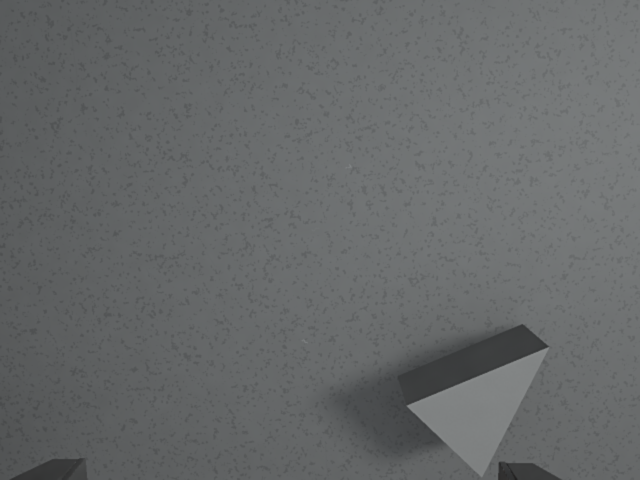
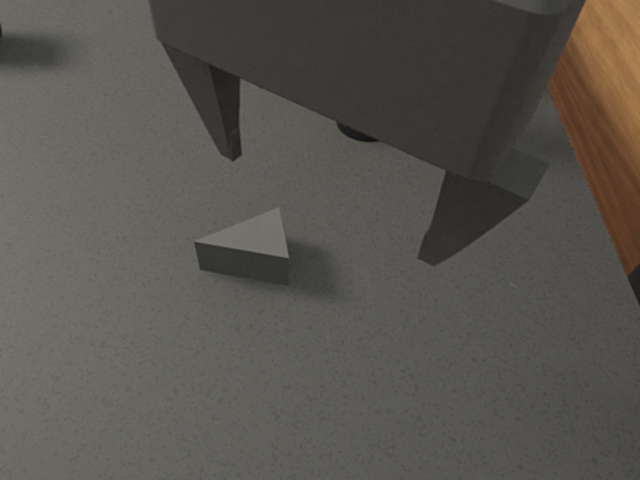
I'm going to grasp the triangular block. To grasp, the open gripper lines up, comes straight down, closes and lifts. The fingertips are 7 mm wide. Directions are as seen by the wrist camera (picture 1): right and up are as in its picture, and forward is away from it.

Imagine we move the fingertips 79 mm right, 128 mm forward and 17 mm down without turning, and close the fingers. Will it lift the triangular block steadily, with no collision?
Yes

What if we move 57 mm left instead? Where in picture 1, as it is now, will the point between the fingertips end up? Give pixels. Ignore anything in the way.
(53, 472)

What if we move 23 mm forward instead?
(295, 436)
